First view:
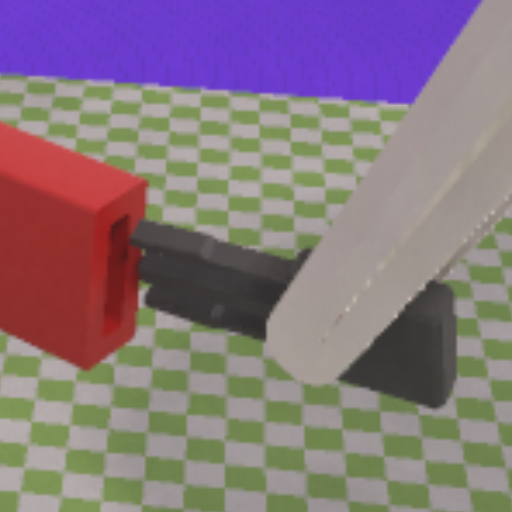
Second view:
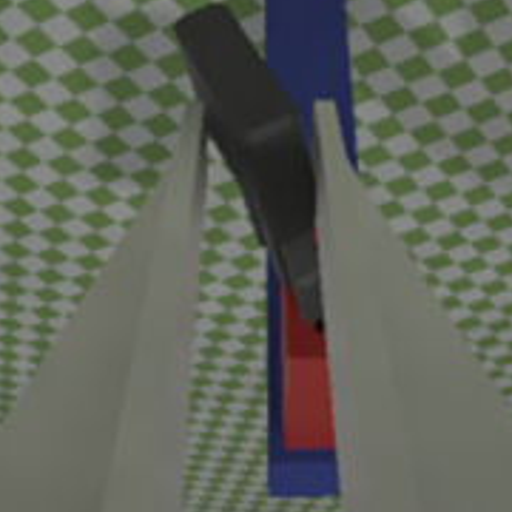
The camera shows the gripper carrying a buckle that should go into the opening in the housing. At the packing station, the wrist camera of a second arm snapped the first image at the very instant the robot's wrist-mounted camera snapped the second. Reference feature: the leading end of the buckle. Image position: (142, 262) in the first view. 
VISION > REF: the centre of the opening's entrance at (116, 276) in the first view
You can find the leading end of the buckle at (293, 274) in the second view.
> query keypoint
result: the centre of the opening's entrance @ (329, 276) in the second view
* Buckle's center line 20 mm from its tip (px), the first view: (272, 300)
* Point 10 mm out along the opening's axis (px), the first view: (173, 301)
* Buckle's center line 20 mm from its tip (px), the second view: (269, 194)
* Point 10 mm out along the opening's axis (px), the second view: (333, 236)
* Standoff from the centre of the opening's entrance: 1 mm
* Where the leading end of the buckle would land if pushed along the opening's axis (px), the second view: (293, 278)
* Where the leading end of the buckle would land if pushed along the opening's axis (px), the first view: (137, 260)
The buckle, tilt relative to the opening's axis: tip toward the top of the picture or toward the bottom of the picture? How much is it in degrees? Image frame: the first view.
7° down
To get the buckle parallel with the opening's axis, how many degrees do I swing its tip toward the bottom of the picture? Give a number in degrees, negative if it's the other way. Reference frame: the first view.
-7
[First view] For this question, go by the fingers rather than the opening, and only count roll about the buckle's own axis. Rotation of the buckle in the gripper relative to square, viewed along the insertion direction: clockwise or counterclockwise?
Counterclockwise
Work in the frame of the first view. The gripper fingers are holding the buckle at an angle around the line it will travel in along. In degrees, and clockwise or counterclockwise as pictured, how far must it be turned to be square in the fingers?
25 degrees, clockwise
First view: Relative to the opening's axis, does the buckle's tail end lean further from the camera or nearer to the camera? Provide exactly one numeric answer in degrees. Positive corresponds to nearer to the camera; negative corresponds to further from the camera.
-8
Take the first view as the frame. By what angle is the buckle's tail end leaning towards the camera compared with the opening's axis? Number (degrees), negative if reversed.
-8
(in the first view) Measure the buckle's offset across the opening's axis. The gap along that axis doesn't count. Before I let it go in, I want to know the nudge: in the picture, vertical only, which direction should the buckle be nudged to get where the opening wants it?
Down
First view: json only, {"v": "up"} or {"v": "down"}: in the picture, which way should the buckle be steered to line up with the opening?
{"v": "down"}
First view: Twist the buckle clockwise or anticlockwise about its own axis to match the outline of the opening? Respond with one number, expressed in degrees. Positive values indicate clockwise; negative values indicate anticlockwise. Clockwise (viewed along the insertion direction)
25
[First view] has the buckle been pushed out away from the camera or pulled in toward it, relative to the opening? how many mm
pushed out away from the camera, 4 mm
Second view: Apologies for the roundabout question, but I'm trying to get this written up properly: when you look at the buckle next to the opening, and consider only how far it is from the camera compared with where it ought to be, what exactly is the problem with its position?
It's too close to the camera
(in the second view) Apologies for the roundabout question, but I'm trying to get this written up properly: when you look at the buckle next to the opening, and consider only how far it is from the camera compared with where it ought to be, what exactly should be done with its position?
Move it farther from the camera
